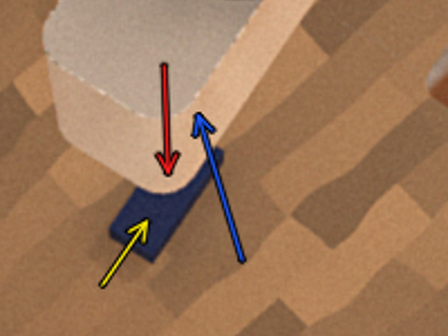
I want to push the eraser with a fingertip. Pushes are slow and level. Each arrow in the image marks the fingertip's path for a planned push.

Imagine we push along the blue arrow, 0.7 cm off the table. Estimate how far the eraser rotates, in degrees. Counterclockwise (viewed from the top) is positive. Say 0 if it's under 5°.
32
